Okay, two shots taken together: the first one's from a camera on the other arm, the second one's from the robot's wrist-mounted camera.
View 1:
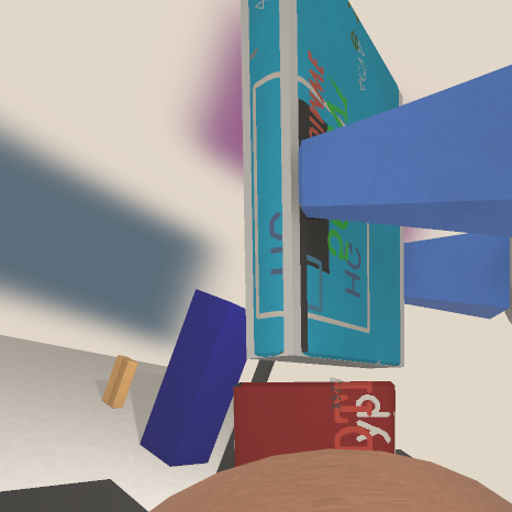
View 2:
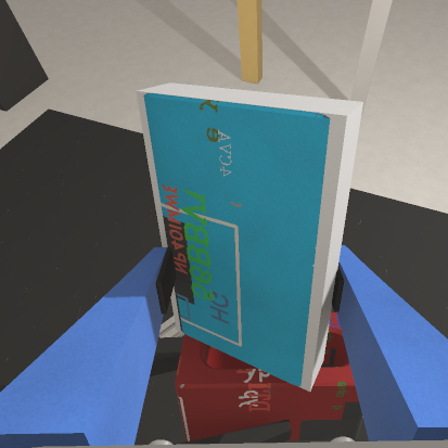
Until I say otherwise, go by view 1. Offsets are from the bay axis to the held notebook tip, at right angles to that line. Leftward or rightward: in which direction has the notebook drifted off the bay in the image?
Rightward
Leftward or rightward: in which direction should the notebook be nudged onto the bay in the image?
Leftward
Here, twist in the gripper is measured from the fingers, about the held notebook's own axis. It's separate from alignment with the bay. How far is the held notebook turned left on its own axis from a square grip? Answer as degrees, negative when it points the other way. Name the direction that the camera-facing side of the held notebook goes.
29.1
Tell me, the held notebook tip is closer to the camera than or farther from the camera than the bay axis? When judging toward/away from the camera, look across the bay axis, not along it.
Closer
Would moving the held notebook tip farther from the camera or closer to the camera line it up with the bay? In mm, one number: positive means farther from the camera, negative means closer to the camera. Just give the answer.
16.0
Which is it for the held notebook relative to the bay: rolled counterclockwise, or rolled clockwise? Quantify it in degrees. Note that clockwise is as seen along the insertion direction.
29.1° clockwise
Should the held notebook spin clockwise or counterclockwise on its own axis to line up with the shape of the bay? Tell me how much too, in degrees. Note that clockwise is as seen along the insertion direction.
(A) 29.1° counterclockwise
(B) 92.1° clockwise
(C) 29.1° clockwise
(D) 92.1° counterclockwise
A
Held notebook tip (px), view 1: [340, 363]
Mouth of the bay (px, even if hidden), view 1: [335, 383]
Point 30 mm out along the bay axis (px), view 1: [335, 308]
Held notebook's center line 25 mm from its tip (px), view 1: [340, 293]
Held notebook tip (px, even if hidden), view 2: [245, 343]
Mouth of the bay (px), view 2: [277, 346]
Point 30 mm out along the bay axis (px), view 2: [279, 302]
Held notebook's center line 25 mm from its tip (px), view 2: [244, 305]
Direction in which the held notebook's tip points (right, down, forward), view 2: [0.01, 0.86, 0.51]
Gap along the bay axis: 6.9 mm
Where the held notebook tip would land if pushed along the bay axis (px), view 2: [245, 353]
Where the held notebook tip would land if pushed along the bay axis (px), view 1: [341, 382]
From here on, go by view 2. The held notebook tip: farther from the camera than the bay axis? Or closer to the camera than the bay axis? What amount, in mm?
4.1 mm closer
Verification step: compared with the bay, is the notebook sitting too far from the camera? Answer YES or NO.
NO
